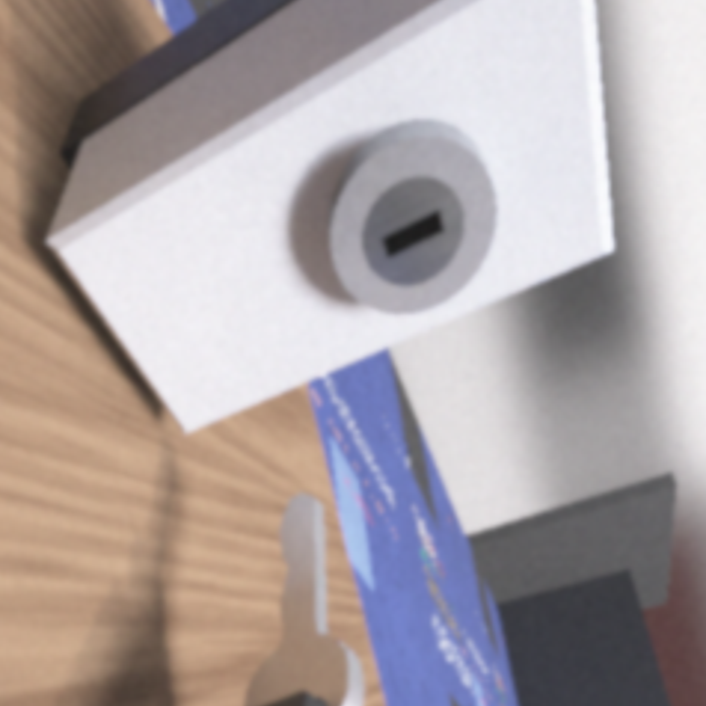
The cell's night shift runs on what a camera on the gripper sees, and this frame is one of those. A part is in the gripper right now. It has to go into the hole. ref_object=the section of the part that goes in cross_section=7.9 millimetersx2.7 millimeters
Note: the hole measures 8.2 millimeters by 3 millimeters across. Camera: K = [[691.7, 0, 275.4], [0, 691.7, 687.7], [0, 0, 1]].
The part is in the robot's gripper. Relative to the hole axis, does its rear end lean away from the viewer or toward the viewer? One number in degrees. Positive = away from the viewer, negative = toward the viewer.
0
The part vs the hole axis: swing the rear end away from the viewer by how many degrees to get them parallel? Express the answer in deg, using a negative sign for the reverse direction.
0
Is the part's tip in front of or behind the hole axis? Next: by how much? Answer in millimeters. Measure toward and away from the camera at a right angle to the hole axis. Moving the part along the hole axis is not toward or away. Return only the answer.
35.0 mm behind
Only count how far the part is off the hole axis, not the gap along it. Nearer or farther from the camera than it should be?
farther
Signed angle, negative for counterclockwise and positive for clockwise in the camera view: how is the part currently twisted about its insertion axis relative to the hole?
-13°
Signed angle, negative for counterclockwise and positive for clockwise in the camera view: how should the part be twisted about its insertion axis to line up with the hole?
13°
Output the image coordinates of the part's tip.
(300, 500)
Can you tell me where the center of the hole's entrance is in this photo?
(412, 234)
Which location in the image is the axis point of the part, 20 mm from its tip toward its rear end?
(300, 588)
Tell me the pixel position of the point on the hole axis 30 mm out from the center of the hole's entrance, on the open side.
(435, 366)
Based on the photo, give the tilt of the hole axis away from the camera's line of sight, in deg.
26
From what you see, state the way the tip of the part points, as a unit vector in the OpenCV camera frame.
[0.02, -0.85, 0.53]
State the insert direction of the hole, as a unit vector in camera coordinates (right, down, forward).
[0.02, -0.85, 0.53]
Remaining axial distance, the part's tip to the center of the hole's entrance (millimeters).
11.6 mm
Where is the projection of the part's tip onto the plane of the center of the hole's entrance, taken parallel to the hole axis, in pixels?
(300, 455)
